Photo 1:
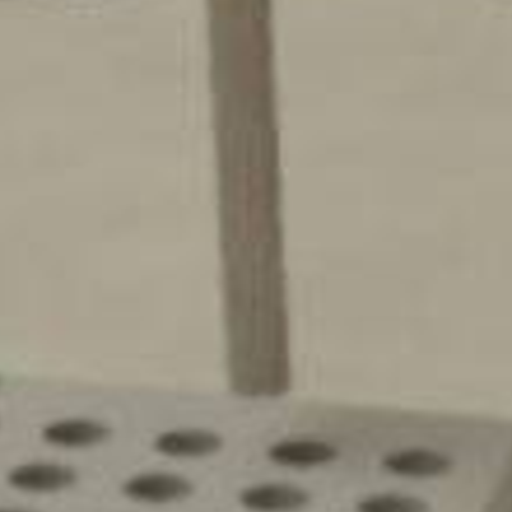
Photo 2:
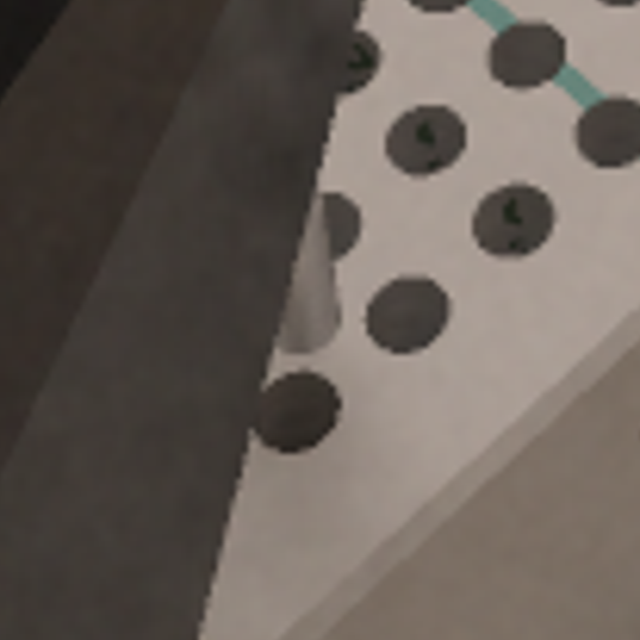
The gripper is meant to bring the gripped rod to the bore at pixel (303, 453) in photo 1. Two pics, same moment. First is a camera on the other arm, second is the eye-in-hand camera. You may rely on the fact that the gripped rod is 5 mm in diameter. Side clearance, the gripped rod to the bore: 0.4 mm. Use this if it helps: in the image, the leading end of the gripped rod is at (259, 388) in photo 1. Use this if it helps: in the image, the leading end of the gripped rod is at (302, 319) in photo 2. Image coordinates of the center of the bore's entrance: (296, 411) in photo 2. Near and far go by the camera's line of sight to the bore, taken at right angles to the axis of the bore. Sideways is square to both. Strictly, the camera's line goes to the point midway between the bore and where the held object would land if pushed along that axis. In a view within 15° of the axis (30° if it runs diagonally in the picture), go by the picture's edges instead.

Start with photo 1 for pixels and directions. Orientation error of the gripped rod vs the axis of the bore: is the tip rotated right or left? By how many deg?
2° right

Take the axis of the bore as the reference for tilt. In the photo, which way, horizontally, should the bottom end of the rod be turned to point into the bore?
Left

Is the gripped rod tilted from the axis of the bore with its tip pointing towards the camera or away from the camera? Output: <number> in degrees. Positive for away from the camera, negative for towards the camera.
-3

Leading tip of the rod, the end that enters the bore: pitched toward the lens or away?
Toward the lens

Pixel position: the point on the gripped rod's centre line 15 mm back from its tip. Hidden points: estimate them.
(249, 203)

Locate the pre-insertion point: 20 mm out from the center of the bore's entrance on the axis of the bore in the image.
(300, 213)

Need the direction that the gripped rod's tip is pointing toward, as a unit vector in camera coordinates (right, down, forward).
[0.01, 0.91, 0.42]

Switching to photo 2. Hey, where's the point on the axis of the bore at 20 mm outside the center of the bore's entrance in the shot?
(241, 257)

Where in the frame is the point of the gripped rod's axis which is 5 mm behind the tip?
(295, 280)

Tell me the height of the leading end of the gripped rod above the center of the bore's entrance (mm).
6

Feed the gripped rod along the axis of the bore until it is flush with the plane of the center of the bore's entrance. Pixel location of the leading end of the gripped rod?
(317, 362)

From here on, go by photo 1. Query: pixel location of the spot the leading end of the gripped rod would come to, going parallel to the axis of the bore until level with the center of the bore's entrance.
(260, 457)
